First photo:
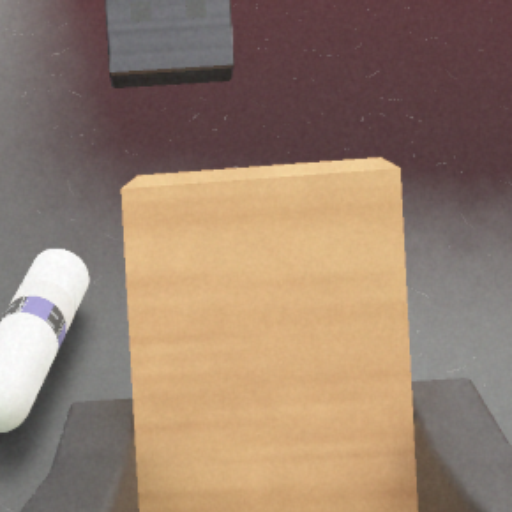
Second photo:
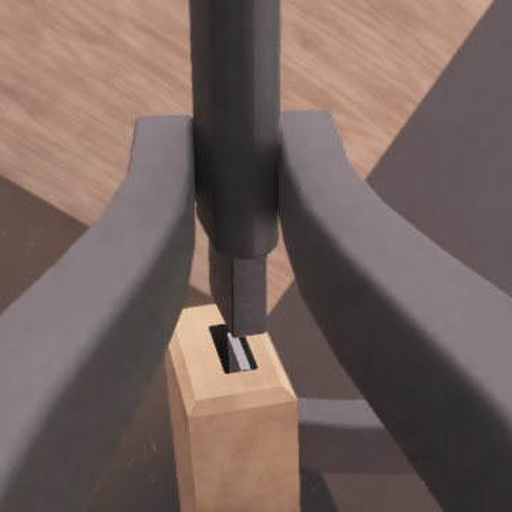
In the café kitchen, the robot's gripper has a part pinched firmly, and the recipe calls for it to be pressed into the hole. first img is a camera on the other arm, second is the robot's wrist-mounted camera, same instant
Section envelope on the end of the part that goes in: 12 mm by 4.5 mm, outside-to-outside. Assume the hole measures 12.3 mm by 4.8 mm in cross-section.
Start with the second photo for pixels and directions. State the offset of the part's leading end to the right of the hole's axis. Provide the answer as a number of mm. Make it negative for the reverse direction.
+1

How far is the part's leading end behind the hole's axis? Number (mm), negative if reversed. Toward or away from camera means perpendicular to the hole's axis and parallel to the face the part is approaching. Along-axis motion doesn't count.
-7

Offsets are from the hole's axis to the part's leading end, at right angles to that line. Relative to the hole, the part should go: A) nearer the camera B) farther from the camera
B

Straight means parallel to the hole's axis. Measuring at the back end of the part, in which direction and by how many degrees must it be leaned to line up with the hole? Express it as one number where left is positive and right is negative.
+2.2°

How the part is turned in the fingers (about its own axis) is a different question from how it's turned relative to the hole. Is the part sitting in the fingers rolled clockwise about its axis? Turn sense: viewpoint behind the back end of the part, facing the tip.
no

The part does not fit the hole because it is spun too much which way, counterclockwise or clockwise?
counterclockwise

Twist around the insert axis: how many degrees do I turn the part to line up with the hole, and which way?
3.3°, clockwise
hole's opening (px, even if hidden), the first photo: [252, 180]
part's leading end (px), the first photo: [171, 78]
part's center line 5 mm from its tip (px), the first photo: [168, 26]
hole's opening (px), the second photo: [232, 346]
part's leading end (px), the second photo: [237, 312]
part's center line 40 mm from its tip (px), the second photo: [233, 7]
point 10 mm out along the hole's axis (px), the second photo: [228, 287]
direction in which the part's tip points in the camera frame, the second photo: [0.05, 0.88, 0.47]
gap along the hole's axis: 10 mm
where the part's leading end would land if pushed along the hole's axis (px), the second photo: [240, 376]
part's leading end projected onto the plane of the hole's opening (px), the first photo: [177, 186]
